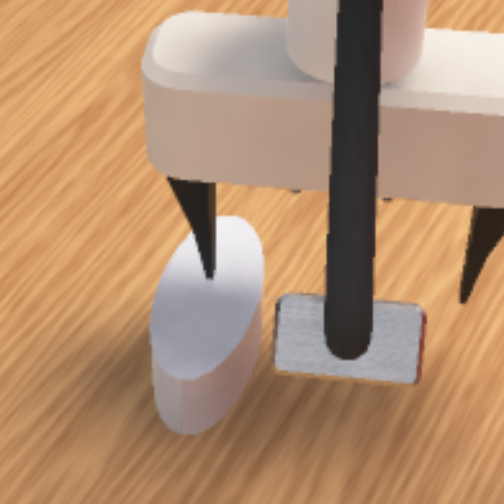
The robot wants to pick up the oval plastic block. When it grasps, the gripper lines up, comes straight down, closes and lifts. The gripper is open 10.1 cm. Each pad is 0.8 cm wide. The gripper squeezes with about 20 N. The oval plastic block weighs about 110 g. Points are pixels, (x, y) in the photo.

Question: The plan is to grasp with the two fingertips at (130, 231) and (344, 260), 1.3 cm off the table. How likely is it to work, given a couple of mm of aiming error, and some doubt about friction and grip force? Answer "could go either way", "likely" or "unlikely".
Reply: unlikely
